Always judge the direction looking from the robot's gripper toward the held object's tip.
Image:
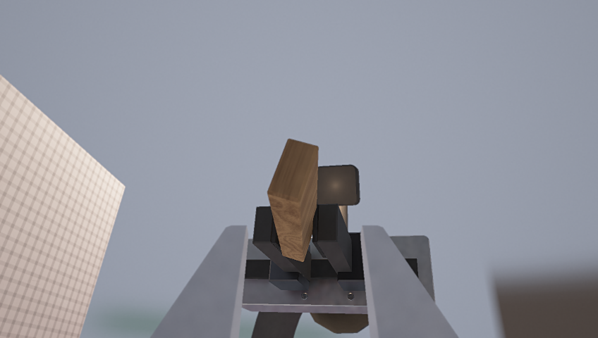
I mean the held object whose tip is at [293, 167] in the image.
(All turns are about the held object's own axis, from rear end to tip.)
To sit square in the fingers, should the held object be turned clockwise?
yes

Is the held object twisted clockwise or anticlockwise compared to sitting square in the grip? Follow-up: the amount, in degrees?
anticlockwise, 15°
